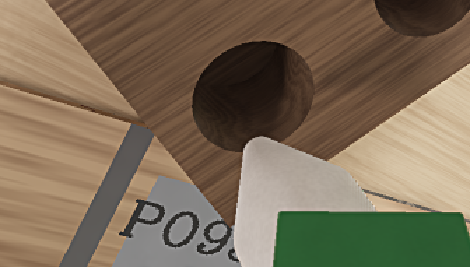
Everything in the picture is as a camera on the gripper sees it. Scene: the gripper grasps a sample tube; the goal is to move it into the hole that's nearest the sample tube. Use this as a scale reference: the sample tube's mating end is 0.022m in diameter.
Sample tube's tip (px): [257, 149]
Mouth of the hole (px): [254, 97]
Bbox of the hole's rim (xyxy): [192, 40, 313, 152]
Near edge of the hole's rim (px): [232, 47]
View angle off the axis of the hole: 32°
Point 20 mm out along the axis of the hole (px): [279, 151]
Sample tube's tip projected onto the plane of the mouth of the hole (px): [239, 105]
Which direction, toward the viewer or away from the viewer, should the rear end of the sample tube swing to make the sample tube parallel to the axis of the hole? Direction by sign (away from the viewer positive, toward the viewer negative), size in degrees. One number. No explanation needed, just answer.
-6
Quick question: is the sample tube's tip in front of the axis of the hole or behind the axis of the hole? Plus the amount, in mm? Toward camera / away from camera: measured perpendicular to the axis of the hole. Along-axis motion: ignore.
0 mm
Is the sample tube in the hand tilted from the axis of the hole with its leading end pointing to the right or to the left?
Left
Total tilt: 8°
